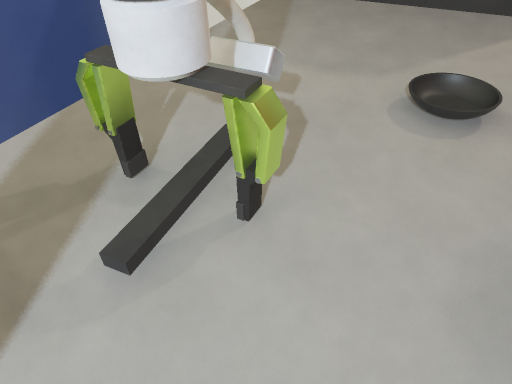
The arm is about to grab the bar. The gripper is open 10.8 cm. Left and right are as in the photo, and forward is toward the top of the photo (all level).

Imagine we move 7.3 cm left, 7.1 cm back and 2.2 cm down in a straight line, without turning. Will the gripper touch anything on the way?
Yes
